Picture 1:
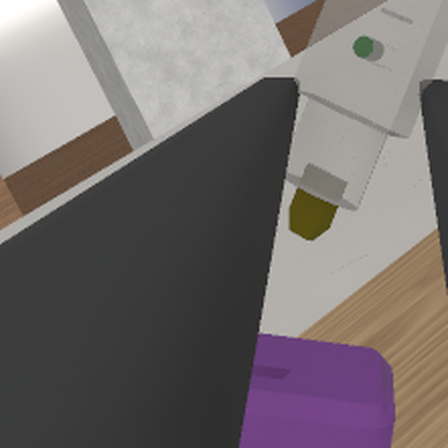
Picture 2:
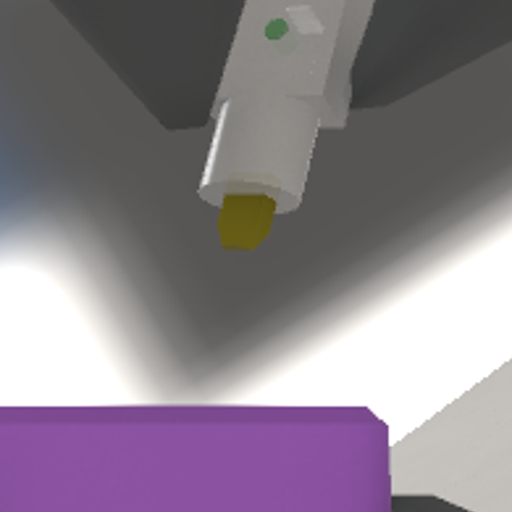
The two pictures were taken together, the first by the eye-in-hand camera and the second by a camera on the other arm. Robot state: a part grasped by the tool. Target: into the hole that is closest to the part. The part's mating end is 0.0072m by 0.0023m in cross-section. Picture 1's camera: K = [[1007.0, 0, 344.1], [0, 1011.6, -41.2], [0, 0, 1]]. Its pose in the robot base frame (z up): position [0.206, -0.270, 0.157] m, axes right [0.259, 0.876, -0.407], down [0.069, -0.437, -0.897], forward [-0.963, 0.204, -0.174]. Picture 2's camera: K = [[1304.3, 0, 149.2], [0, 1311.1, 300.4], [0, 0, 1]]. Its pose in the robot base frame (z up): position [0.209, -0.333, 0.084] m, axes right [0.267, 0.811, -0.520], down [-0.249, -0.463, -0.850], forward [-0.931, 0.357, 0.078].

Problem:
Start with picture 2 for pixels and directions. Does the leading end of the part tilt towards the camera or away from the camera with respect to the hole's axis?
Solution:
Towards
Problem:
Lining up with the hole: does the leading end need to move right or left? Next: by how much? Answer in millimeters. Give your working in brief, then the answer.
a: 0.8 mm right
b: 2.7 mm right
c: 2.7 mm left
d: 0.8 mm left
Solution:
Leading end at [235, 248], hole at [215, 410]
Gap along the axis ≈ 20.6 mm
Pushed straight in, it lands at [237, 412]
Its miss has a component of 22.2 px right
Scale that way ≈ 8.24 px/mm
Offset = 22.2 / 8.24 = 2.7 mm
Answer: c
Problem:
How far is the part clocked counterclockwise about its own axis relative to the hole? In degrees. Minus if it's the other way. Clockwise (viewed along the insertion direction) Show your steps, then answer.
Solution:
Across its leading end, its midline runs from [221, 247] to [249, 248]
Matched to the hole, that would run from [220, 244] to [250, 252]
So it's rolled about 30° clockwise
Answer: -30
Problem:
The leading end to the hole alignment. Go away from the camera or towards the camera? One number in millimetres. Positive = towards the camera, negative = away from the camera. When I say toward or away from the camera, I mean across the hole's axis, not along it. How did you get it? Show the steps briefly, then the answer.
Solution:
Picture 2: leading end at [235, 248], hole at [215, 410]
Picture 1: leading end at [299, 235], hole at [262, 371]
Let g be the gap along the axis, d the offset away from picture 2's camera, and s the offset to the right in picture 2
s ≈ 2.7 mm
In picture 2 it looks 20.2 mm out along the axis: 0.99 g - 0.11 d = 20.2
In picture 1 it looks 19.3 mm out along the axis: 0.88 g + 0.47 d - 0.04 s = 19.3
Solving: g = 20.7 mm, d = 2.6 mm
Answer: +2.6
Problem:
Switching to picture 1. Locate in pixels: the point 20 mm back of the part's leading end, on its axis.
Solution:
[350, 110]
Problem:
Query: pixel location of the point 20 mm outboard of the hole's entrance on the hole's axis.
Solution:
[279, 242]
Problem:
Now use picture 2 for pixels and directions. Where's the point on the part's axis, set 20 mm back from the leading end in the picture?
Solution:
[271, 109]
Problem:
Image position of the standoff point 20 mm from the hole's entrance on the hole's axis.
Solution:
[213, 248]
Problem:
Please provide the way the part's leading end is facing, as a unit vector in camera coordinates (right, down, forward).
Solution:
[-0.25, 0.91, -0.32]
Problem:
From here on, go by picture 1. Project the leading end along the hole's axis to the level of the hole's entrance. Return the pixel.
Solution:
[282, 365]
